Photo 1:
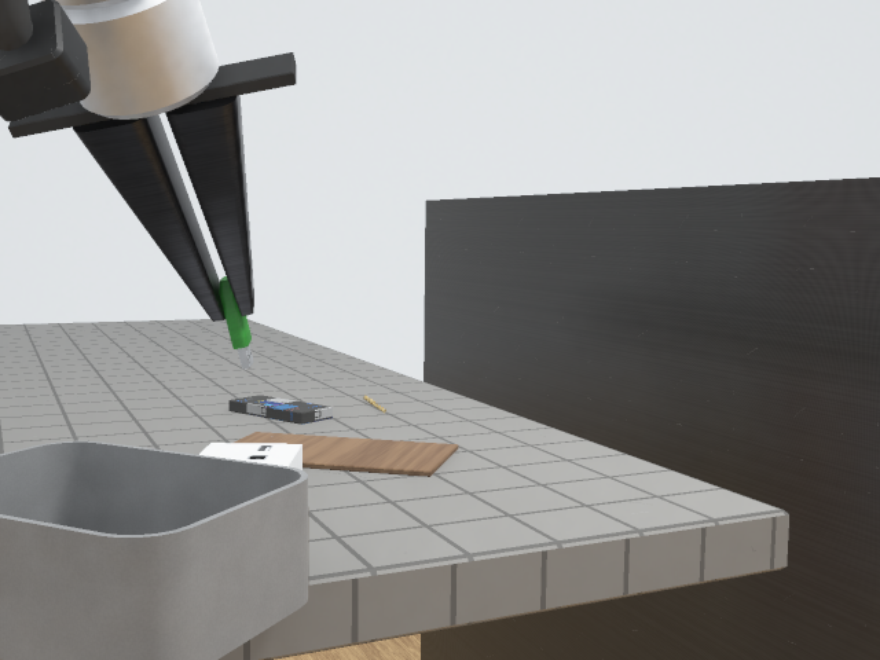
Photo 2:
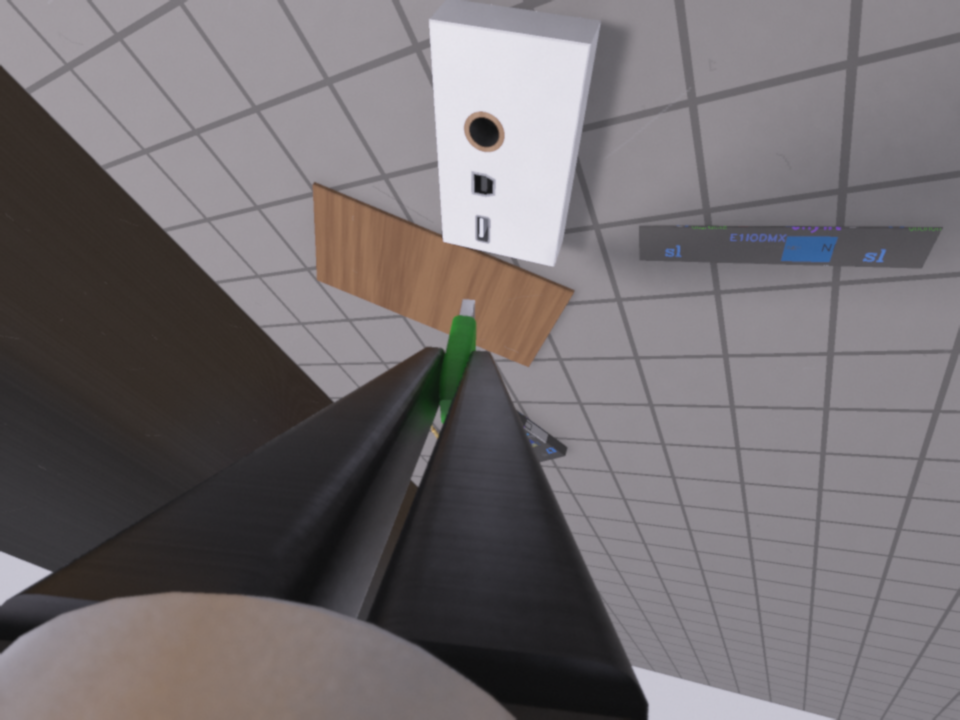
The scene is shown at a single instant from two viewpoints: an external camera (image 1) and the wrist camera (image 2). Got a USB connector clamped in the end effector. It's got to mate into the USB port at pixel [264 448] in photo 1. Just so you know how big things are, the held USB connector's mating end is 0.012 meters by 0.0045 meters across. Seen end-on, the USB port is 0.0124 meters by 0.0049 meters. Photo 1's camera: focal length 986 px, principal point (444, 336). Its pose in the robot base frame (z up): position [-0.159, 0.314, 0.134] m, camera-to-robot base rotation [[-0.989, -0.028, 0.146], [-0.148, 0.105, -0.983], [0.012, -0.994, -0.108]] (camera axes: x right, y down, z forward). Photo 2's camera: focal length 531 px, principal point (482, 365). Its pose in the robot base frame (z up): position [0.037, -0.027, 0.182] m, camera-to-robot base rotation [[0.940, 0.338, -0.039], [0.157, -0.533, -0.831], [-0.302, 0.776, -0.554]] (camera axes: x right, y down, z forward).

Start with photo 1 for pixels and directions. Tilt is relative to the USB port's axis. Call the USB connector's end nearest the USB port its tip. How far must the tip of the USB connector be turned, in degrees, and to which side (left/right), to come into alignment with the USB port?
12.6 degrees, left

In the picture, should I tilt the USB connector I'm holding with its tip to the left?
Yes

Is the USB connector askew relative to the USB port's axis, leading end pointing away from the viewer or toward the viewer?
Away

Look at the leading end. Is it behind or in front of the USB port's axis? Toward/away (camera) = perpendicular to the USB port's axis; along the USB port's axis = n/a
Behind

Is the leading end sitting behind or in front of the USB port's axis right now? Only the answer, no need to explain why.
Behind

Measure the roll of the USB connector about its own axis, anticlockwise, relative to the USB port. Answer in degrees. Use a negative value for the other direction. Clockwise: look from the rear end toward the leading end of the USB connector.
+1.9
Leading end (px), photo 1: (248, 365)
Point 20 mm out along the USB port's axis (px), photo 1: (264, 411)
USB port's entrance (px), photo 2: (482, 229)
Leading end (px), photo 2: (469, 312)
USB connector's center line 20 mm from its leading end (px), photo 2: (461, 349)
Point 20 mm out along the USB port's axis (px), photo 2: (467, 261)
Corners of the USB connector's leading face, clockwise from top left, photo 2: (462, 298), (475, 299), (475, 324), (463, 323)
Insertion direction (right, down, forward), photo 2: [0.30, -0.78, 0.55]
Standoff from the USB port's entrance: 43.9 mm
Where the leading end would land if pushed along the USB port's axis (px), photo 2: (502, 235)
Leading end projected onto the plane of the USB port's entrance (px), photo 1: (248, 447)
